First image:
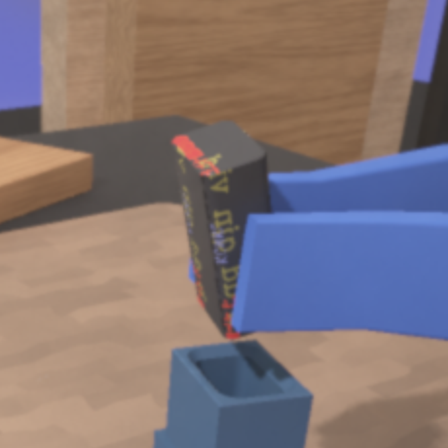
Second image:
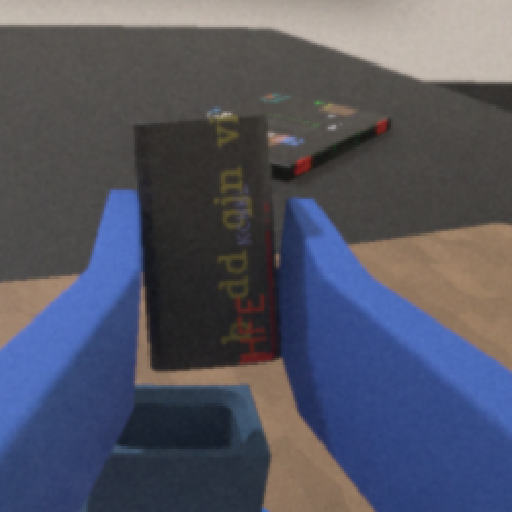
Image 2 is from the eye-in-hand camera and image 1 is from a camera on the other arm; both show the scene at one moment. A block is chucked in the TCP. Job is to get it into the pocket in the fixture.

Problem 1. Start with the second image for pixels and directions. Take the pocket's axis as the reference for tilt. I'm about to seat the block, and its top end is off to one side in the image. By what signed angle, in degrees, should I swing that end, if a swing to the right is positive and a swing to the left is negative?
9°

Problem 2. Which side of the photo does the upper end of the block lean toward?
The left.

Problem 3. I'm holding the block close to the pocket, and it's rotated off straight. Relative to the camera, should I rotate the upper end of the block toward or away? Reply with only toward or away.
toward

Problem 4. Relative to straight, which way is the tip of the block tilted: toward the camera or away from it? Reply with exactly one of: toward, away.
toward

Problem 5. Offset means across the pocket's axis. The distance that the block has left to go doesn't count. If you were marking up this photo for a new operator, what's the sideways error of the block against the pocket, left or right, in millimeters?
Right, 4.8 mm

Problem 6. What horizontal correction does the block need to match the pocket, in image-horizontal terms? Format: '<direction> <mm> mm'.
left 4.8 mm
